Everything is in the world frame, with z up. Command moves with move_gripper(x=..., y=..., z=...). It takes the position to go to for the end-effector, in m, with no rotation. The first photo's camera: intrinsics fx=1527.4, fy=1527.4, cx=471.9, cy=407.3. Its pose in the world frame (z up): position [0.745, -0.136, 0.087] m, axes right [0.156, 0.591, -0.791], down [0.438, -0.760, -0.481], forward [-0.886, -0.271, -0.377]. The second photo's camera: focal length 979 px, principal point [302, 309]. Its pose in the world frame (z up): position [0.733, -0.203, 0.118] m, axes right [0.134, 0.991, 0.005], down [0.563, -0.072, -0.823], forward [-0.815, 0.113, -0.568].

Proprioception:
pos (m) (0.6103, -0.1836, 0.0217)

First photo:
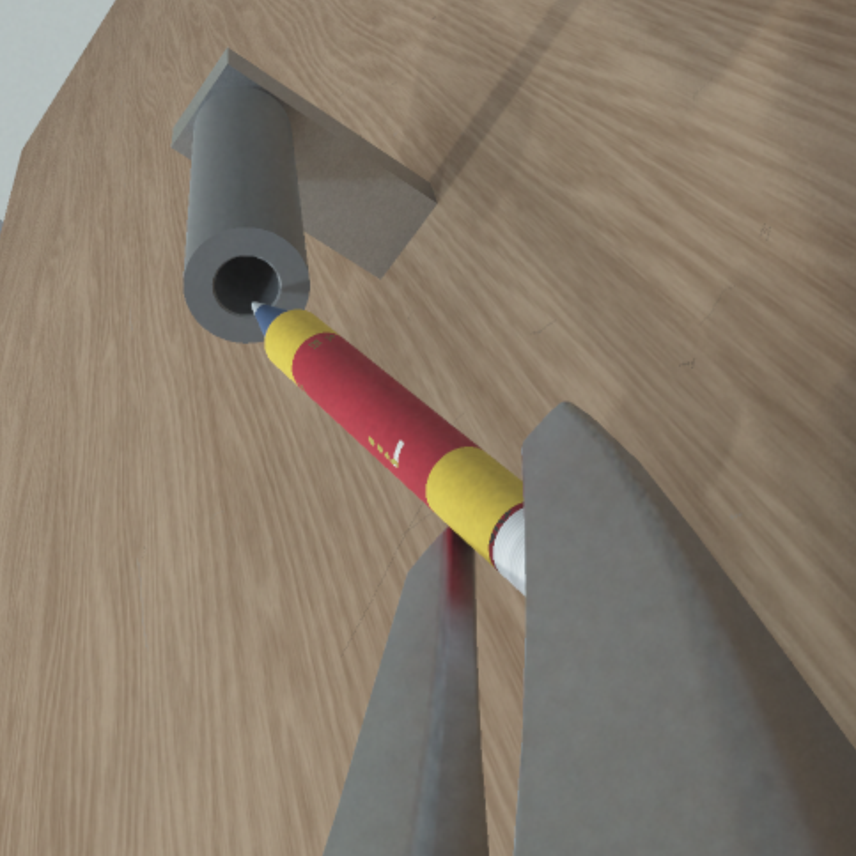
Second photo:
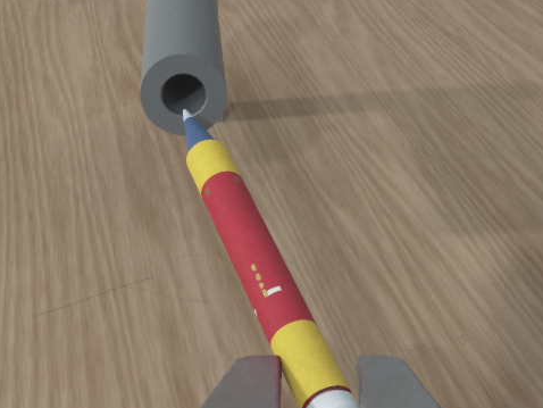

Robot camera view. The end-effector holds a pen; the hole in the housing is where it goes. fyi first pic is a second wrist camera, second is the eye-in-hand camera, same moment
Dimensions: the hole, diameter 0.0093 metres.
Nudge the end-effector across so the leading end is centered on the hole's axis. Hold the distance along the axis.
move_gripper(x=0.6103, y=-0.1836, z=0.0228)

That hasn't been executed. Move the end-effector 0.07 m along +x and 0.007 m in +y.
move_gripper(x=0.6803, y=-0.1766, z=0.0217)
